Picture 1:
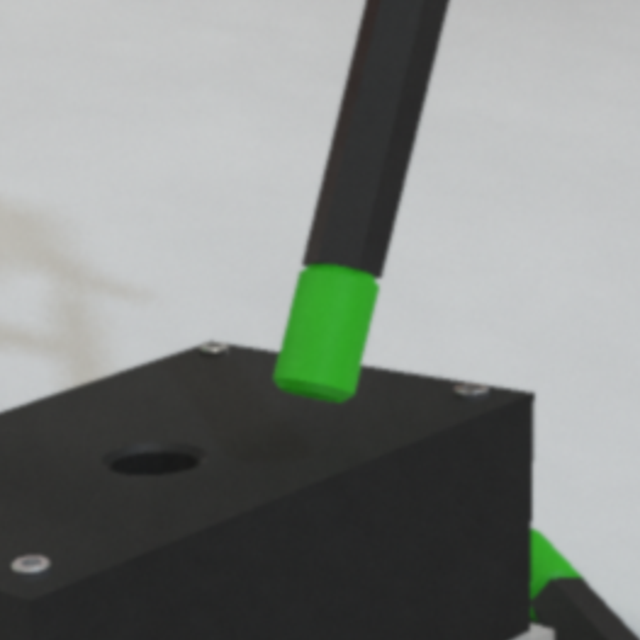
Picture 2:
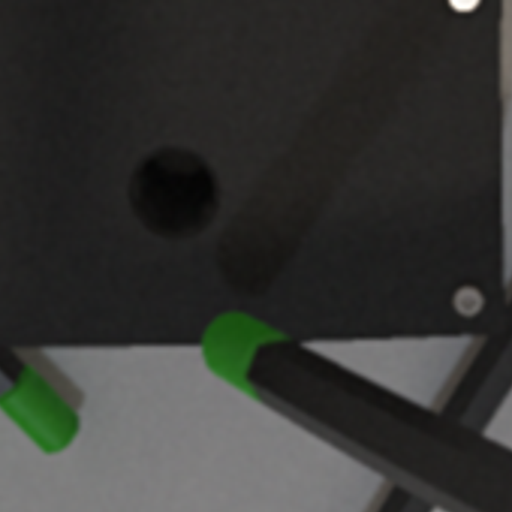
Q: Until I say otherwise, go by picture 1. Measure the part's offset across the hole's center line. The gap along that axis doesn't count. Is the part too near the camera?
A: Yes
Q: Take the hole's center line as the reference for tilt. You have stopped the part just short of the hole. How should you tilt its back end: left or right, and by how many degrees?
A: Left, 15.3°
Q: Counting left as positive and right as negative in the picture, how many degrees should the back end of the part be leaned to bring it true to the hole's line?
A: 15.3°
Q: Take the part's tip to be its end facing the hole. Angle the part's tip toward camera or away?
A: away
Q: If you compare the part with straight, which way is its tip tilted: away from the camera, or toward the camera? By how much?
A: Toward the camera, 21.5 degrees
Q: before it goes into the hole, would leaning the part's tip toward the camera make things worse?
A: yes
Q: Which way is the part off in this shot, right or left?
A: It's off to the right.
